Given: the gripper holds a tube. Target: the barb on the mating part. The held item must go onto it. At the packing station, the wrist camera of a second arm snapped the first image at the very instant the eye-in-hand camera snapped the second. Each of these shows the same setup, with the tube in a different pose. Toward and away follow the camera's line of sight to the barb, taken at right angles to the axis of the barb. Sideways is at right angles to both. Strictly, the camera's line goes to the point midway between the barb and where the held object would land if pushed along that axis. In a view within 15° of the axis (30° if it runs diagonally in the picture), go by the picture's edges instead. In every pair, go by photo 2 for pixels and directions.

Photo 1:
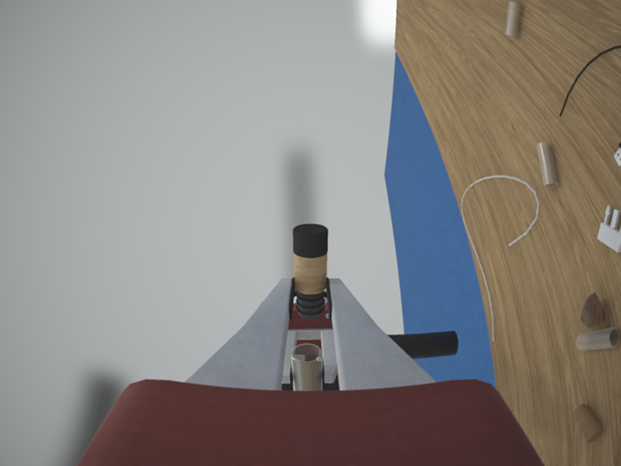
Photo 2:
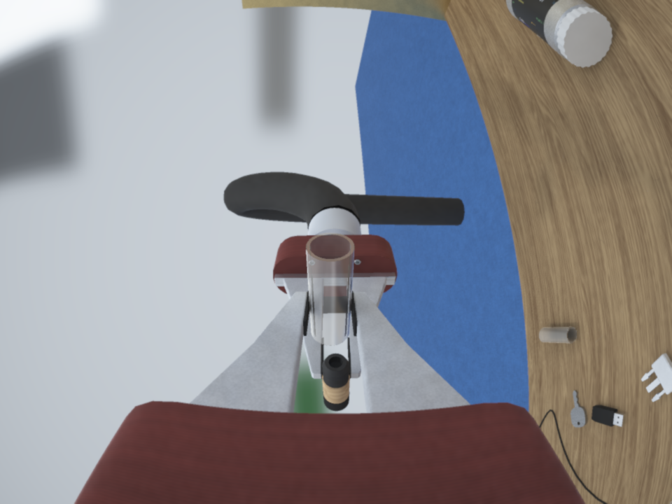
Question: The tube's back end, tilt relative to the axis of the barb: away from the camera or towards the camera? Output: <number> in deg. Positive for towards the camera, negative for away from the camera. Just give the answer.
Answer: 0
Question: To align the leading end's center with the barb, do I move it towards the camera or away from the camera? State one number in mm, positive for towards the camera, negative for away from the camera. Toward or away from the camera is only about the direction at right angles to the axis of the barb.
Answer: -0.7
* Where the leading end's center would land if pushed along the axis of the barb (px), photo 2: [331, 363]
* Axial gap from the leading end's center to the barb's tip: 28.1 mm

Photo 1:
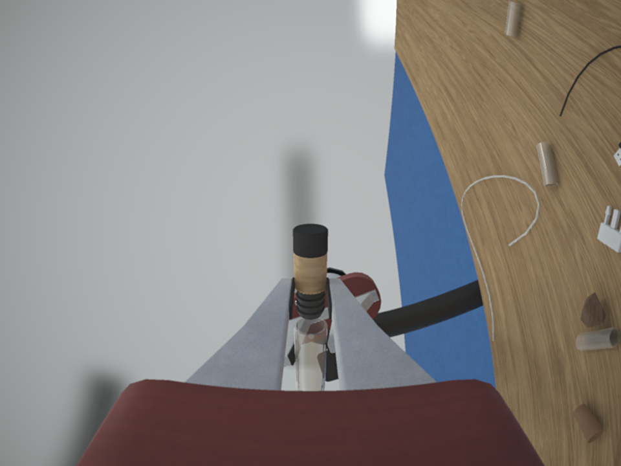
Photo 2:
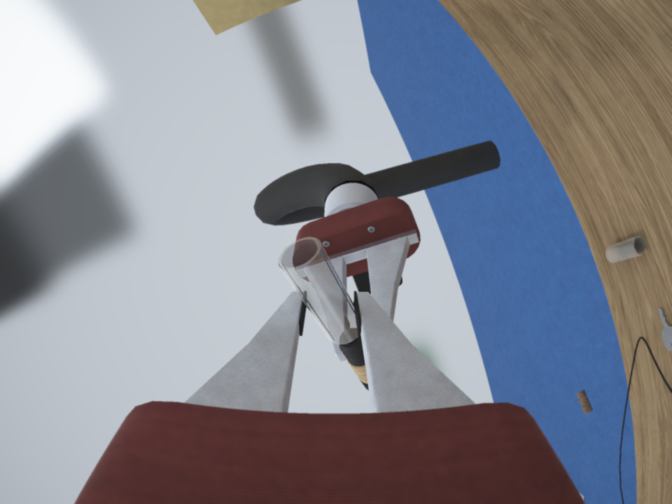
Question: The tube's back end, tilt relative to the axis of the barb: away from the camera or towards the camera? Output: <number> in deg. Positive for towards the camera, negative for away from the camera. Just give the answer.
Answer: 0
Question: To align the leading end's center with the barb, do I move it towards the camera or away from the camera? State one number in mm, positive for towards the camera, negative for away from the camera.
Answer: -0.2
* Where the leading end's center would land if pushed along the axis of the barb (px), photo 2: [350, 337]
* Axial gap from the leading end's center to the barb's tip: 7.6 mm

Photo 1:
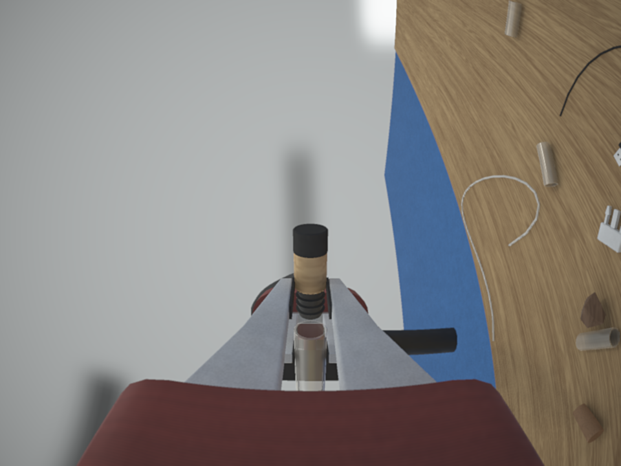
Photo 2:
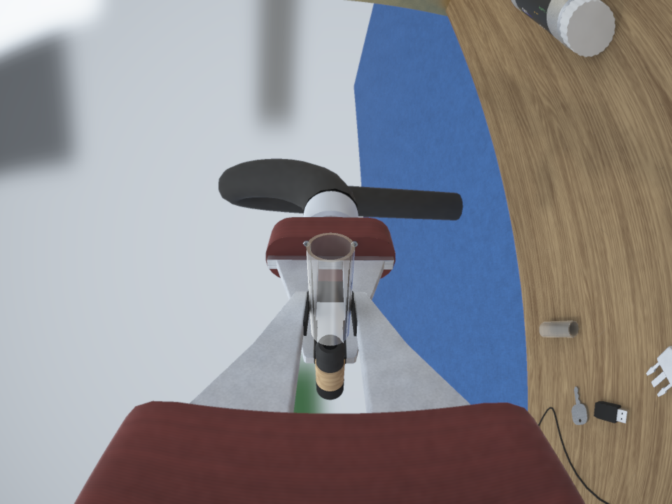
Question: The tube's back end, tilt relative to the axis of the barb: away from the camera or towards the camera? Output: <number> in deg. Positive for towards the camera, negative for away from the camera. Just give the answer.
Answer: 0
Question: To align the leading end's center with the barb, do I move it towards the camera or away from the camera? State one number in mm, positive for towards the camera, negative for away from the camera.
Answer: 0.0
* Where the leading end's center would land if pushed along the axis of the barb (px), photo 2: [330, 343]
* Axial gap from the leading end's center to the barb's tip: 10.5 mm

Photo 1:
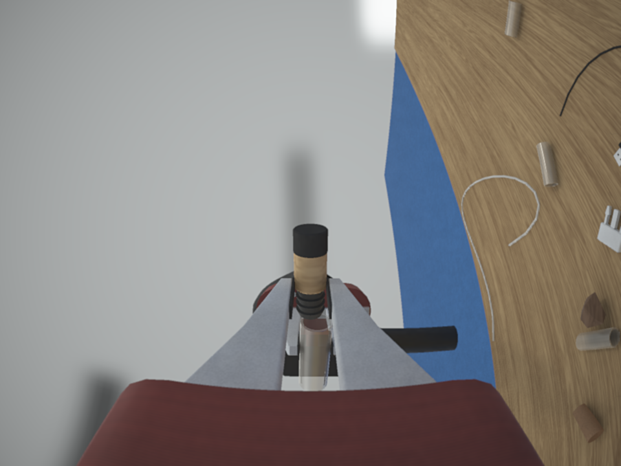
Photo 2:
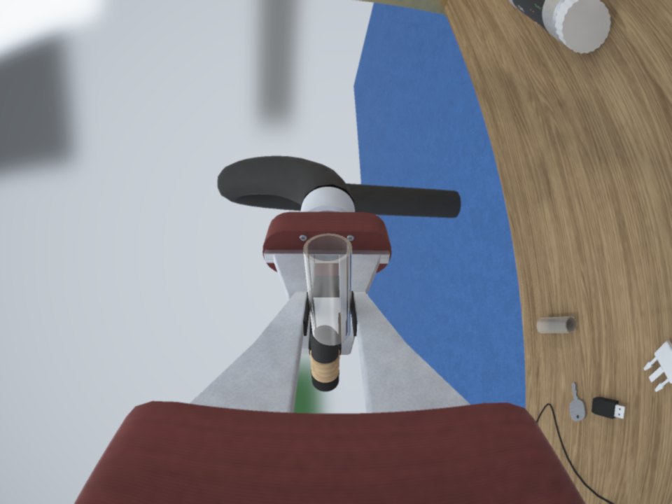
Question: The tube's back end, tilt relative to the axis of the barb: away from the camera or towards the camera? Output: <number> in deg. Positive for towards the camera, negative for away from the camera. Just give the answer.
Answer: 1
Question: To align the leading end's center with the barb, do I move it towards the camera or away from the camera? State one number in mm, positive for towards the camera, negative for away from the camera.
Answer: -4.3
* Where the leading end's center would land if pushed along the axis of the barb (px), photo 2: [331, 340]
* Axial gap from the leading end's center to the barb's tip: 8.4 mm

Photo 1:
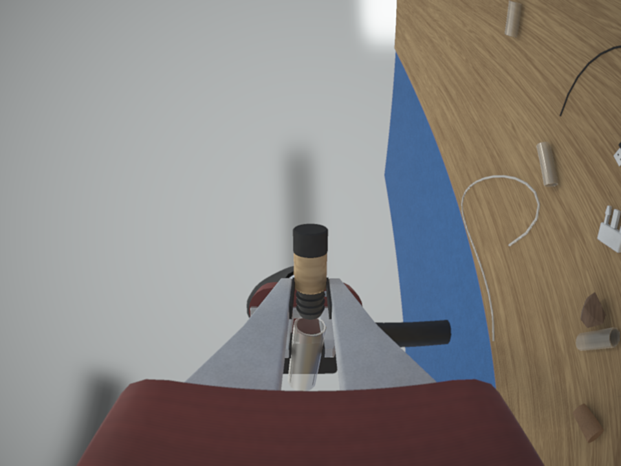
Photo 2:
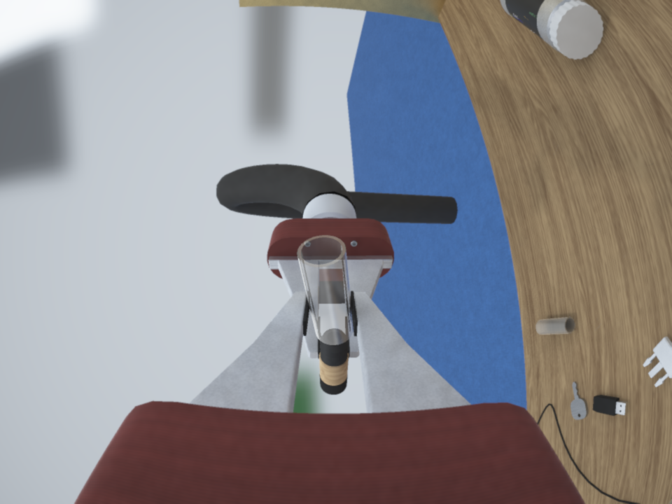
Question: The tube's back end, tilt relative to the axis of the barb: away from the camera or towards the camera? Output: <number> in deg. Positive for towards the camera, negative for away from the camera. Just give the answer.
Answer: 4
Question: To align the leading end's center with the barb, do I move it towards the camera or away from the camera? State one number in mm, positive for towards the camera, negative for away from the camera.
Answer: -4.6
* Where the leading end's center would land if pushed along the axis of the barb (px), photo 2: [334, 344]
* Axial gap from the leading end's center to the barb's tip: 11.2 mm
